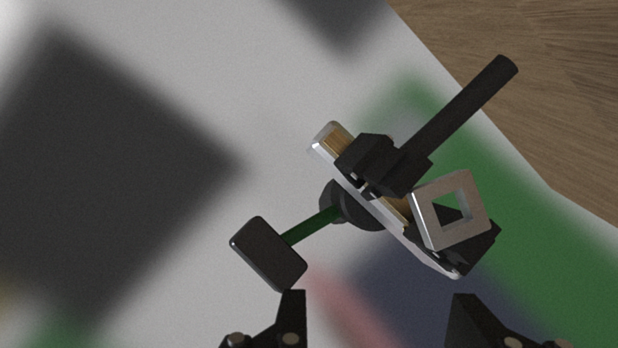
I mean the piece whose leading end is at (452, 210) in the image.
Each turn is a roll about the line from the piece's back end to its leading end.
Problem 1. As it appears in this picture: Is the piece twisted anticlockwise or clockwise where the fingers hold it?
Clockwise

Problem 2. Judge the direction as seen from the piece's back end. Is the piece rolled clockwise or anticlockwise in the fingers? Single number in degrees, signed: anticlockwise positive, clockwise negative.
26

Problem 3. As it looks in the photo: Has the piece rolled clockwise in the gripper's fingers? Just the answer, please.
Yes

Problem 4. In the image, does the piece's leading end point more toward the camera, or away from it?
Toward
